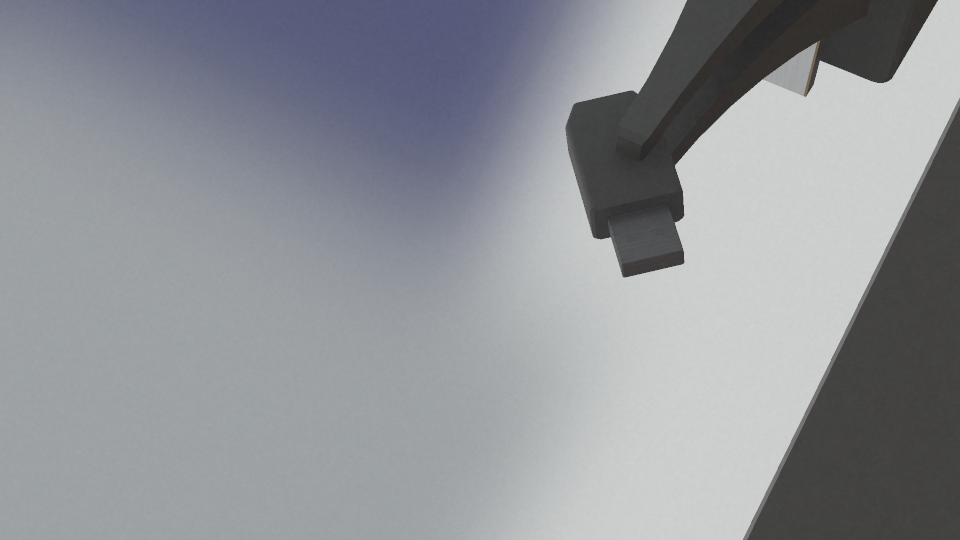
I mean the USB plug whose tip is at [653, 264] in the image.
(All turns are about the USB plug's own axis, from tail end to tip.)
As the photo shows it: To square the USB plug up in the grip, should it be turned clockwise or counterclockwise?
Clockwise
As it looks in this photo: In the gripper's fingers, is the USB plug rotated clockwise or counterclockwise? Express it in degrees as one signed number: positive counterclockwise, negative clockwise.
10
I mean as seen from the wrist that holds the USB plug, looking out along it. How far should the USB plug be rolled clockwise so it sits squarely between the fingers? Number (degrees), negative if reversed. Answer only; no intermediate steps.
-10
